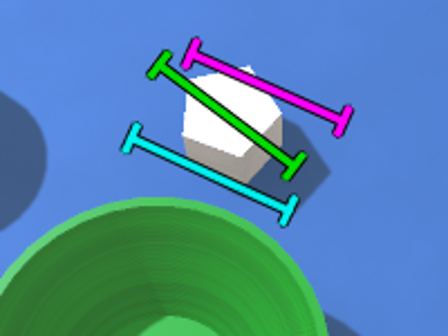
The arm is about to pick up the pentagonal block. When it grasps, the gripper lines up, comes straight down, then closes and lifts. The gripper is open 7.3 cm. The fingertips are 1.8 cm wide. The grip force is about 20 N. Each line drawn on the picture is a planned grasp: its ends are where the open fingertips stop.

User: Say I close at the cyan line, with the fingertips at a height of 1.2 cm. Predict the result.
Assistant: It's held firmly, and lifts cleanly.
